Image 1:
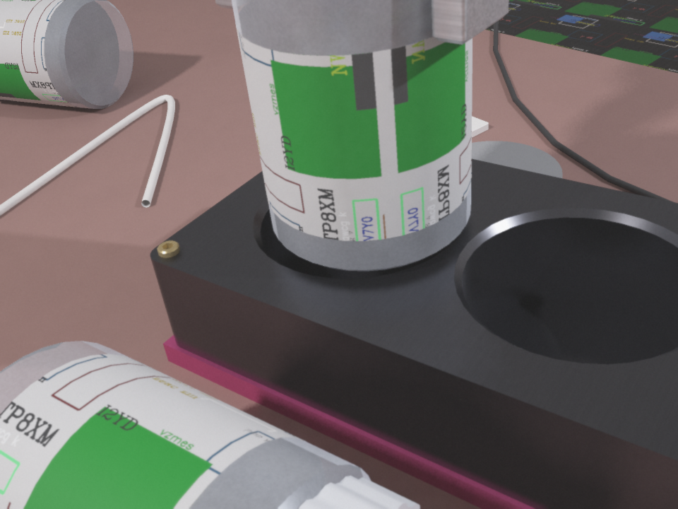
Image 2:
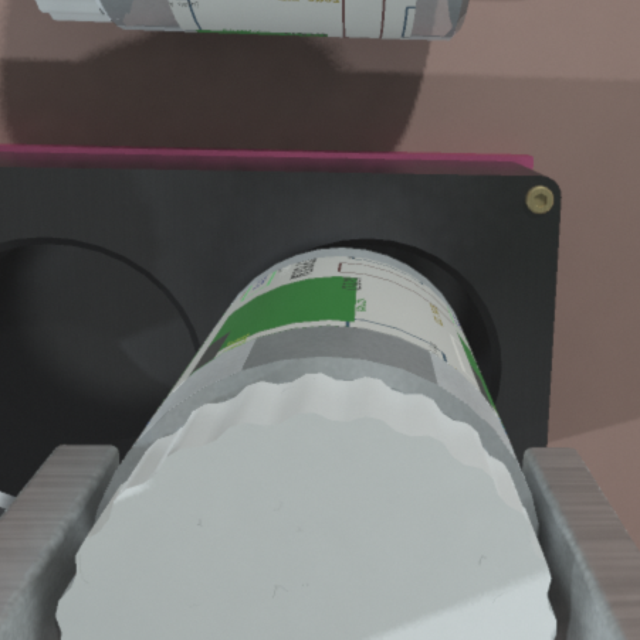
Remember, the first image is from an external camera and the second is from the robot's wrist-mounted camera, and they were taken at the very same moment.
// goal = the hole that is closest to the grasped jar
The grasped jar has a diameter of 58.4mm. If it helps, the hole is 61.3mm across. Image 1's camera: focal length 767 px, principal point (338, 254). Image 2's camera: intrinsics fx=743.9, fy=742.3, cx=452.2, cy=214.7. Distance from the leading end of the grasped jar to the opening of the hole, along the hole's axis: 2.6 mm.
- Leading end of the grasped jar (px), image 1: (370, 213)
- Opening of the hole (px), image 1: (359, 213)
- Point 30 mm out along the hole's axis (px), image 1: (350, 122)
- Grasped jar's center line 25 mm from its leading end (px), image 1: (364, 138)
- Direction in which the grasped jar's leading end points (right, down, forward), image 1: [0.10, 0.79, 0.60]
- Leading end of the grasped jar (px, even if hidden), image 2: (341, 370)
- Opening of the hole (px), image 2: (365, 374)
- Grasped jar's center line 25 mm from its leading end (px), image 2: (337, 415)
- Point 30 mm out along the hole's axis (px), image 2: (368, 432)
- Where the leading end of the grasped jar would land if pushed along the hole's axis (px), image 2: (341, 366)
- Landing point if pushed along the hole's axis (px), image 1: (371, 220)

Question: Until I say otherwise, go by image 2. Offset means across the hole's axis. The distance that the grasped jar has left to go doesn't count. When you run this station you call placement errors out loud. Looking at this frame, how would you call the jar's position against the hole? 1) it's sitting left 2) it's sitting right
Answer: 1

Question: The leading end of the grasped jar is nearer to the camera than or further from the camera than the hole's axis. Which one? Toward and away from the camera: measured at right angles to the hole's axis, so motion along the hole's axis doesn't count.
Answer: Nearer

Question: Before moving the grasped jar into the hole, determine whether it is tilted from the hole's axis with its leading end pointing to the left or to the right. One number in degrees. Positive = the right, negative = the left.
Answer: 1

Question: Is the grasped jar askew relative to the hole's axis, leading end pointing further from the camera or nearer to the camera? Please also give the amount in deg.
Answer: 2° further

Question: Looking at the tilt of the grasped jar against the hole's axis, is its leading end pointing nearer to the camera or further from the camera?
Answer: Further
